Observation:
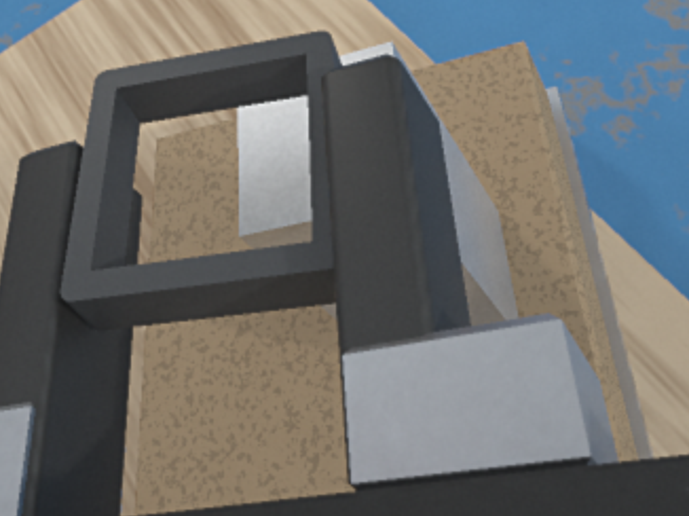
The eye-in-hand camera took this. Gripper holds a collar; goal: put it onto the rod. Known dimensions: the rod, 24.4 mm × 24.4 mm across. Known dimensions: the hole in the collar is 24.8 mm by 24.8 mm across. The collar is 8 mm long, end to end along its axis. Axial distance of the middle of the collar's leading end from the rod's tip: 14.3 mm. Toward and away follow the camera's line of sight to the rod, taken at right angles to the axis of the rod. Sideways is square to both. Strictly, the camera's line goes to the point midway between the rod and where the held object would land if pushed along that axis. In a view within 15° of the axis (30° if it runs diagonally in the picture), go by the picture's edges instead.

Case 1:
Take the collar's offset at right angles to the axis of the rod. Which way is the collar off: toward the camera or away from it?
Toward the camera, 6.9 mm.
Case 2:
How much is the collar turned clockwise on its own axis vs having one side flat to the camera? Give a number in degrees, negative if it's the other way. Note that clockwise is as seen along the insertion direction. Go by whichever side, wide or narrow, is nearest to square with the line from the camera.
29
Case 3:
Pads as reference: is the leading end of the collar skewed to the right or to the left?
Left
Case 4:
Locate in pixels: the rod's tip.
[317, 136]
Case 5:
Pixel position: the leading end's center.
[226, 192]
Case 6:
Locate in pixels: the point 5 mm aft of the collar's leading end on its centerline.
[212, 171]
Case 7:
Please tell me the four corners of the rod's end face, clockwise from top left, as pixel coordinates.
[238, 84], [391, 41], [412, 198], [238, 236]
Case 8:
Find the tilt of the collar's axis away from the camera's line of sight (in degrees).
36 degrees
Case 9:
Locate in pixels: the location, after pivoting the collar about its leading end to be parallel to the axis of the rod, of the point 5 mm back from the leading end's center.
[206, 175]
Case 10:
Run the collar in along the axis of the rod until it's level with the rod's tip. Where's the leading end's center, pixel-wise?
[275, 237]
